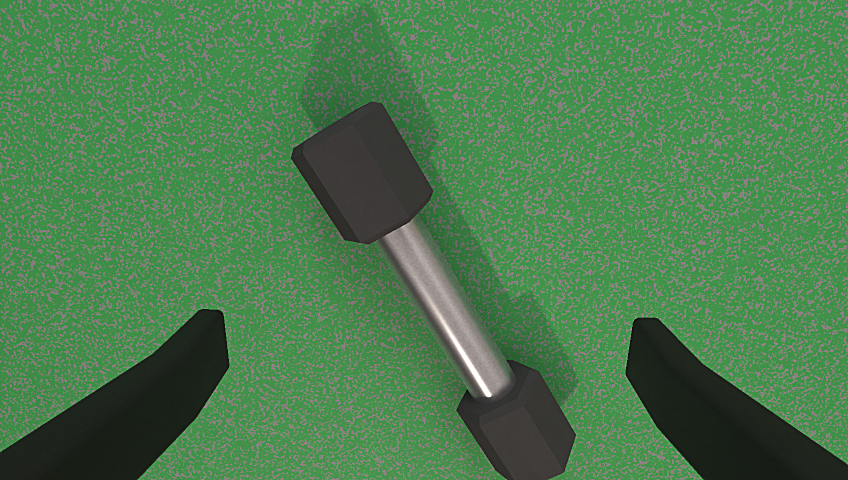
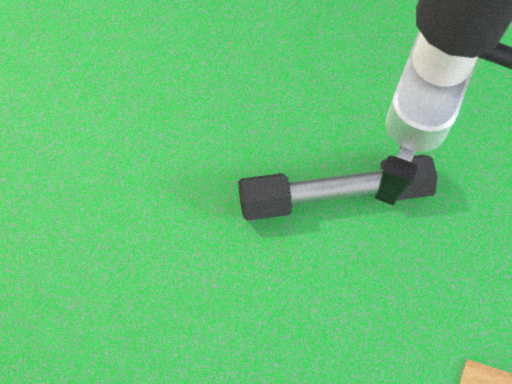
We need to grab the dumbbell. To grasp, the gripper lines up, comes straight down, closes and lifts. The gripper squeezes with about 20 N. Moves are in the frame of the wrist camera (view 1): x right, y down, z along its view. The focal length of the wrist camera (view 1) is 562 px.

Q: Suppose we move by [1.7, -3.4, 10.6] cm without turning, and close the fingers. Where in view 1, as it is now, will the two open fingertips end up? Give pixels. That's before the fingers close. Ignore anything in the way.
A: [348, 222] and [578, 226]

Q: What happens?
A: A finger hits the dumbbell on the way in.

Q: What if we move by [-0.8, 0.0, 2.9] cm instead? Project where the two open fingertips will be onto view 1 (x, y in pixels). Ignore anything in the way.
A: [235, 323] and [569, 329]

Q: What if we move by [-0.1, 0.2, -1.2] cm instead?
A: [205, 359] and [644, 367]

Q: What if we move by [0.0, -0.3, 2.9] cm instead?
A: [260, 313] and [594, 320]

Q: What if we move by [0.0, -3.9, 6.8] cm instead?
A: [290, 205] and [562, 209]

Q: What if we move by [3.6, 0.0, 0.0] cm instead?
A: [366, 340] and [769, 348]

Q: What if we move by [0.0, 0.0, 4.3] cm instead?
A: [272, 317] and [581, 323]

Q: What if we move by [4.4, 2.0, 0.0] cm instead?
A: [400, 418] and [804, 426]

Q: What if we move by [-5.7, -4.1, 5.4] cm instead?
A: [117, 194] and [408, 199]
